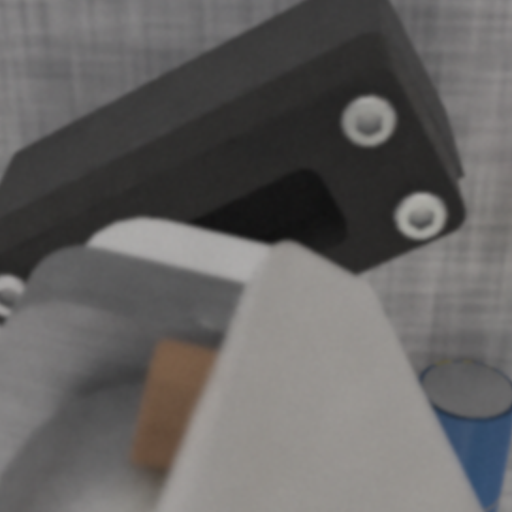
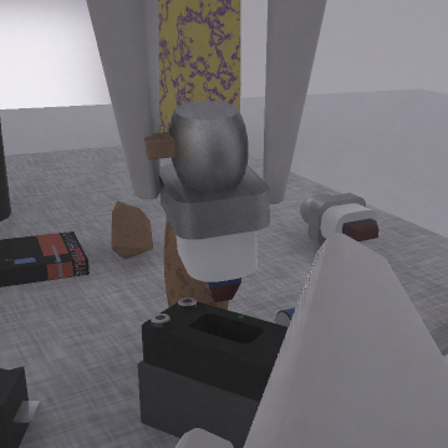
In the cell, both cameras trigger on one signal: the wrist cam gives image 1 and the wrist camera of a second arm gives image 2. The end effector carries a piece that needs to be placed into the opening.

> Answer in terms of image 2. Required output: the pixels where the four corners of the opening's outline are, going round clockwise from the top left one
(186, 326), (207, 312), (267, 329), (247, 345)
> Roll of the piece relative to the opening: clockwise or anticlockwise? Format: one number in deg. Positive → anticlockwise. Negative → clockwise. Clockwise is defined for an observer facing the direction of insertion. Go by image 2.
-42
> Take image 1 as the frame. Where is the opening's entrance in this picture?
(253, 238)
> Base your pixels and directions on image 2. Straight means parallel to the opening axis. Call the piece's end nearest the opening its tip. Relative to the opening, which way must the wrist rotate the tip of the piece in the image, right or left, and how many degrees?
Left, 3 degrees
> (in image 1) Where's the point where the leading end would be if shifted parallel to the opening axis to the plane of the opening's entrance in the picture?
(232, 209)
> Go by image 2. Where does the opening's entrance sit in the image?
(226, 328)
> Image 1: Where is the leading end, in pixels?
(226, 272)
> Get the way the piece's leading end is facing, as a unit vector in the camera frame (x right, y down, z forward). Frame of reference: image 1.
[0.07, -0.42, 0.91]
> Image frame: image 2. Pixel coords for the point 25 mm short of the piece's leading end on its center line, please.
(214, 220)
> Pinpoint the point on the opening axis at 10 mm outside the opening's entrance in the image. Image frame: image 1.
(250, 277)
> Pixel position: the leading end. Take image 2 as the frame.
(218, 291)
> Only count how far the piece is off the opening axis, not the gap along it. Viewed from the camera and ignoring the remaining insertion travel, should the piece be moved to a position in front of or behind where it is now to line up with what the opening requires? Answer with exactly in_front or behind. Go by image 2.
behind
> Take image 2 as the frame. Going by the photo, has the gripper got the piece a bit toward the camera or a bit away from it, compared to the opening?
A bit toward the camera, 4 mm.
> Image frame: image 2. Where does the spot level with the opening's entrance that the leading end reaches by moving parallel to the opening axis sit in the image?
(219, 334)
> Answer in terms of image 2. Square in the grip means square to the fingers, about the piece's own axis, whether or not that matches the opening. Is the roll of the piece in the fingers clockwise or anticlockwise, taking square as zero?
Anticlockwise
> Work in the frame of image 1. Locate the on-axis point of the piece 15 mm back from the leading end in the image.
(212, 335)
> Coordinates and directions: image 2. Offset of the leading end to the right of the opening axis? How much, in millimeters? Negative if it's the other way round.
-3
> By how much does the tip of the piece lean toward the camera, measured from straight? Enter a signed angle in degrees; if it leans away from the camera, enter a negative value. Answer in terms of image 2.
-4°
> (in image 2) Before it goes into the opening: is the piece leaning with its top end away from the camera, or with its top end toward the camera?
toward
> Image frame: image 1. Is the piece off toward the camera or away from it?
toward
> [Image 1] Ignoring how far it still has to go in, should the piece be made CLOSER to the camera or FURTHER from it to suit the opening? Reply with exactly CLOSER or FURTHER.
FURTHER
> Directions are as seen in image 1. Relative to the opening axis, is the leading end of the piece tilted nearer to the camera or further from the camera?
Further
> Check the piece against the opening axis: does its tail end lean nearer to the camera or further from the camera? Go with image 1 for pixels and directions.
Nearer
